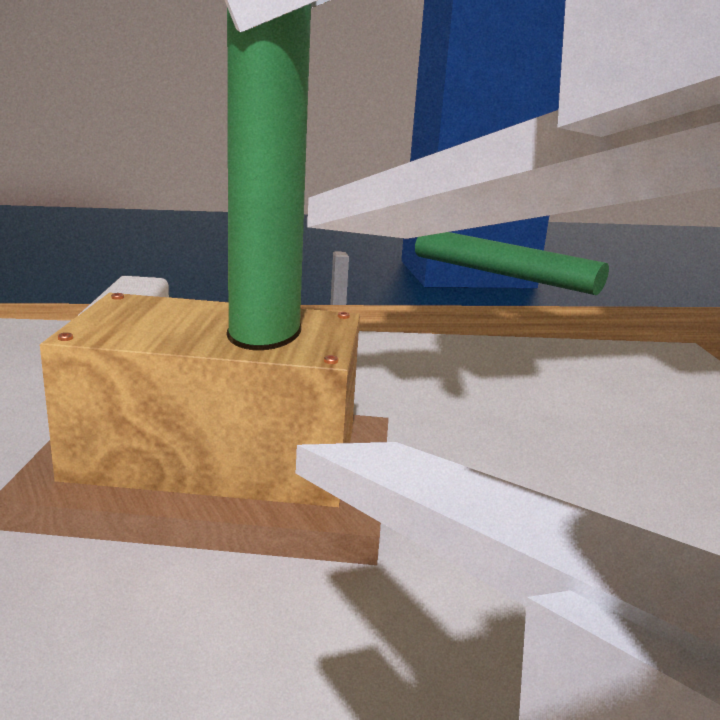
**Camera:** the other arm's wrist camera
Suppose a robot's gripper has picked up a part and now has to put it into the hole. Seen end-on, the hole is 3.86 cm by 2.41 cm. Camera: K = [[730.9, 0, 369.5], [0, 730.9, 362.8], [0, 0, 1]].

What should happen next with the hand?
It's lined up and straight, so push it straight in.
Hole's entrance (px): (264, 329)
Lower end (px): (264, 325)
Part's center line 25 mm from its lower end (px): (266, 251)
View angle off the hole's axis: 70 degrees
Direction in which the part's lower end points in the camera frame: [-0.07, 0.92, 0.38]
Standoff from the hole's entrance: 1.5 mm
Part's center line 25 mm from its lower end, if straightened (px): (266, 251)
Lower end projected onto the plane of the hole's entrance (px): (264, 329)
